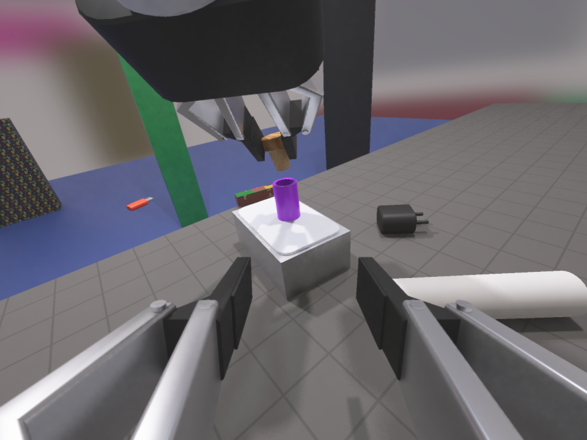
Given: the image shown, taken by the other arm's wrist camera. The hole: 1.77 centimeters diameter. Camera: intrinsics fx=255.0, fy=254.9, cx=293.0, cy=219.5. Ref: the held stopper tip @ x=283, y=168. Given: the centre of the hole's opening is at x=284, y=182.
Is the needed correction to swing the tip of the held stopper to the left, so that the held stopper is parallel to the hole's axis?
yes
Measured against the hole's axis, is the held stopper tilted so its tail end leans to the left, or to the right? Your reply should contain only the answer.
left
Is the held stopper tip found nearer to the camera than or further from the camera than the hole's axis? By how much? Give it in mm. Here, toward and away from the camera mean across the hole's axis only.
Unclear from this view: somewhere between 4.0 mm nearer and 8.0 mm further. I'd look again from closer, or from another side.
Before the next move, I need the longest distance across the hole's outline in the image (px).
18 px
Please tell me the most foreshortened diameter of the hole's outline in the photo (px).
6 px
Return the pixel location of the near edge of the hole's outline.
x=285, y=185
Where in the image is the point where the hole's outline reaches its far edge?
x=284, y=179
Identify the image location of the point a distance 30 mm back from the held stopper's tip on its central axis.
x=274, y=137
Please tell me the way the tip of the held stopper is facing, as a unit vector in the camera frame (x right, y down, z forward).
[0.27, 0.85, 0.45]
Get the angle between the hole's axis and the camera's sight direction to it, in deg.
69 degrees
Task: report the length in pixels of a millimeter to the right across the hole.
1.0
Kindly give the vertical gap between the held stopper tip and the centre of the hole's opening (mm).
12.5 mm
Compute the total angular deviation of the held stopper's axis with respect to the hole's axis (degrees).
10 degrees
